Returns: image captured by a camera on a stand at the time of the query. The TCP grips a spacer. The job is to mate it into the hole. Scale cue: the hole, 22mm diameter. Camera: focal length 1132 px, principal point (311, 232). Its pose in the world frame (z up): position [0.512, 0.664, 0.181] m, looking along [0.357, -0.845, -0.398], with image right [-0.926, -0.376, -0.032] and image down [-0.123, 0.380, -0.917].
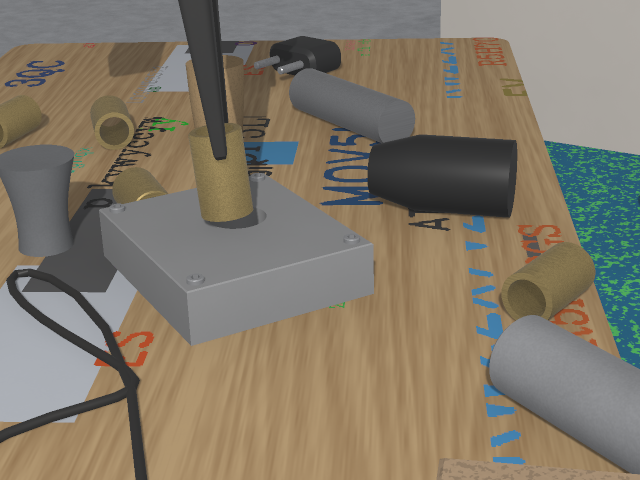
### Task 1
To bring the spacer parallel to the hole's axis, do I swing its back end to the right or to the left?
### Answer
right
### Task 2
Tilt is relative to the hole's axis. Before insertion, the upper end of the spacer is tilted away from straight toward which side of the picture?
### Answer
Left
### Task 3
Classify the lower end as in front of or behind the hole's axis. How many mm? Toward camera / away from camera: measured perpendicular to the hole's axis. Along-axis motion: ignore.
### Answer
in front, 8 mm
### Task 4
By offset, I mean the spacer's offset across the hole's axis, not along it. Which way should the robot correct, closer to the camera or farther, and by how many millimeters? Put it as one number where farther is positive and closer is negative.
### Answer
+8 mm
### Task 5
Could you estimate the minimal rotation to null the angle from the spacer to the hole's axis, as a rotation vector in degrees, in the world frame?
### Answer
[-1, -6, 0]
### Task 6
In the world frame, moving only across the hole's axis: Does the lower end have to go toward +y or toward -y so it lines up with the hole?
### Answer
-y
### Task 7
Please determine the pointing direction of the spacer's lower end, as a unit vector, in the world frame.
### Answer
[-0.10, 0.02, -0.99]
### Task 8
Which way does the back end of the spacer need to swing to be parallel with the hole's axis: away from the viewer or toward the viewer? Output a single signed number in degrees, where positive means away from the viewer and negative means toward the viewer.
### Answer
-3
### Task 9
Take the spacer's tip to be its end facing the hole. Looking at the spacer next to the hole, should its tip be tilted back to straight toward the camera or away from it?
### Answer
Its tip should be tilted back away from the camera.
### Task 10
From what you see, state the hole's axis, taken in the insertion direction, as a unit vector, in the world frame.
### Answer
[0.00, 0.00, -1.00]
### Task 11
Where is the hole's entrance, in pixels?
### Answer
(237, 217)
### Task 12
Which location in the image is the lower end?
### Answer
(227, 212)
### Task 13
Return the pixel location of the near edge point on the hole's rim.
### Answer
(238, 228)
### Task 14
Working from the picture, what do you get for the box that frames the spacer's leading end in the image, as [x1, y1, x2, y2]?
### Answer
[201, 203, 253, 221]
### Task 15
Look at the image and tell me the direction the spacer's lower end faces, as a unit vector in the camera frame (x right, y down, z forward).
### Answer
[0.12, 0.93, 0.35]
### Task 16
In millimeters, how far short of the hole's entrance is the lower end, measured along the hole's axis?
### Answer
5 mm
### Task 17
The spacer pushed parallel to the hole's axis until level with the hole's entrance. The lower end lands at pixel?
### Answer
(228, 225)
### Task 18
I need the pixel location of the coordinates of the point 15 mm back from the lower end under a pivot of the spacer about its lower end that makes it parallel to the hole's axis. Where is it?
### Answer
(224, 173)
